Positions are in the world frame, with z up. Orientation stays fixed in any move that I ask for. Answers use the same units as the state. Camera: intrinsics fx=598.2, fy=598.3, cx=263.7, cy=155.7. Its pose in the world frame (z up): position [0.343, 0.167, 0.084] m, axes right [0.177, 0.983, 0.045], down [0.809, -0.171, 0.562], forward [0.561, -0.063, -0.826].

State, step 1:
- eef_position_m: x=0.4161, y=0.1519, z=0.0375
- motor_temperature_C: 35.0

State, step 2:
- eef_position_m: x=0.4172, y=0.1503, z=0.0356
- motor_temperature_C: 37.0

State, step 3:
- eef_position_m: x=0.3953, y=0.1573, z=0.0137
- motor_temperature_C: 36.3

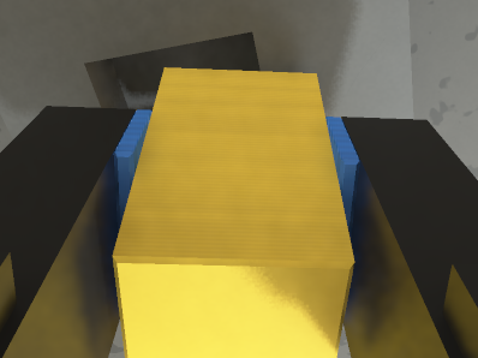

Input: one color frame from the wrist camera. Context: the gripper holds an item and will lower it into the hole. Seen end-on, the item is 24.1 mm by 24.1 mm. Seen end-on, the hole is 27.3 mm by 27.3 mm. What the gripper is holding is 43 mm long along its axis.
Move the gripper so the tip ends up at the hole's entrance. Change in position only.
x=-0.0033, y=-0.0080, z=-0.0016
